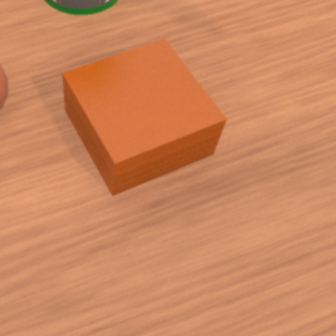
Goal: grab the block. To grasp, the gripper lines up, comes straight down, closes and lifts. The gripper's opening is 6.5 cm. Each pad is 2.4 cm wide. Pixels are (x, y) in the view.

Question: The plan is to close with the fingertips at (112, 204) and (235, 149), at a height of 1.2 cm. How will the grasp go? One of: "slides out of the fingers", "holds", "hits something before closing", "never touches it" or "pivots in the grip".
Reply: holds
